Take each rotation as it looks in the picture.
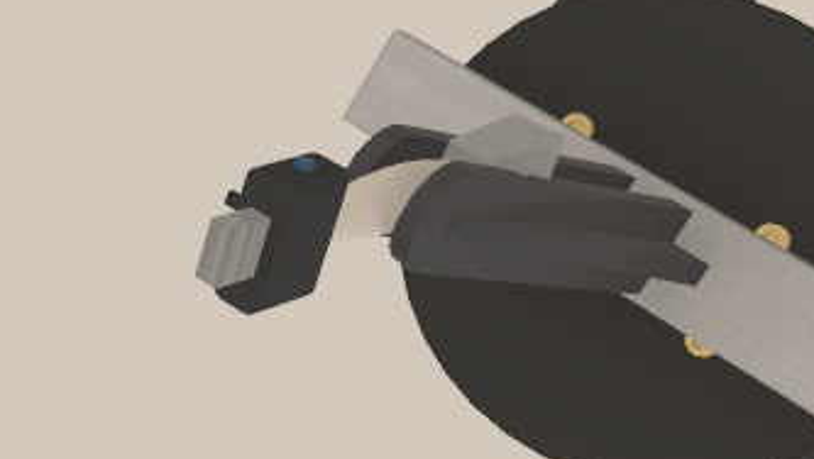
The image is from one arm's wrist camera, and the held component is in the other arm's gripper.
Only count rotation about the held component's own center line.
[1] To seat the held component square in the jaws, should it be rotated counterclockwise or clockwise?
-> clockwise
